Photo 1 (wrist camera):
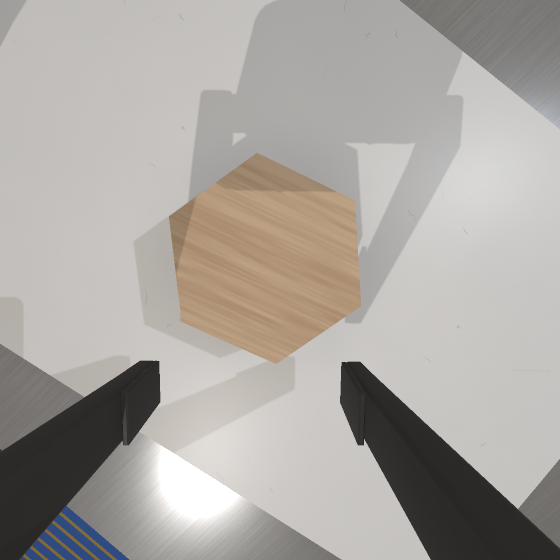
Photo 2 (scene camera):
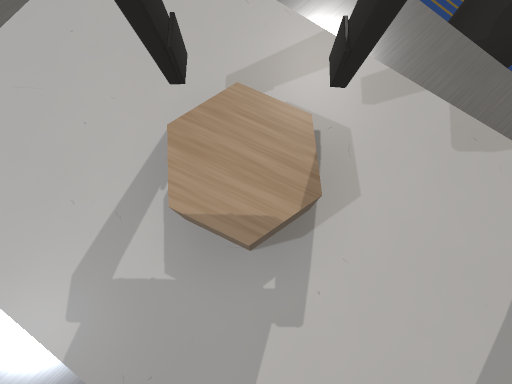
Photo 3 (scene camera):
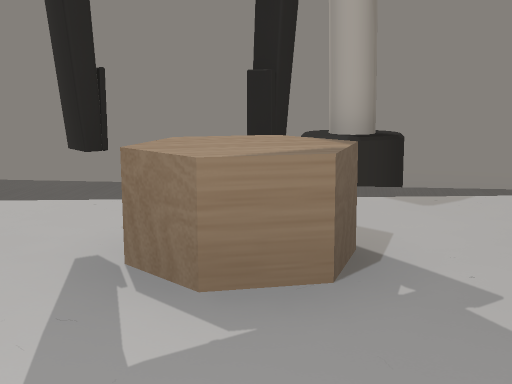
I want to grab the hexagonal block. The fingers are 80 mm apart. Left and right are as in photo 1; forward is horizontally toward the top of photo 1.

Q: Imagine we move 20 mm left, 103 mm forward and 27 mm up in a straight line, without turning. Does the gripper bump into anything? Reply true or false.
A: false
